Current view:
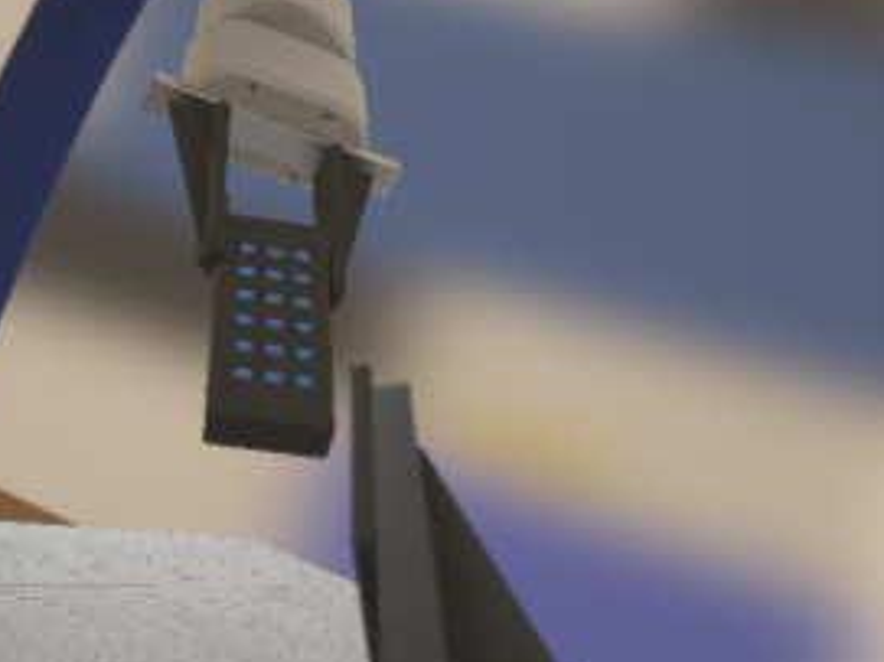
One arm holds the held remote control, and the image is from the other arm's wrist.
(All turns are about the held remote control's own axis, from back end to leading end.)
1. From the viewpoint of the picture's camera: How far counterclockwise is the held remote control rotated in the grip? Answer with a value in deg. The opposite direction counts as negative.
+14.1

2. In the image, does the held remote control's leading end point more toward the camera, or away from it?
toward
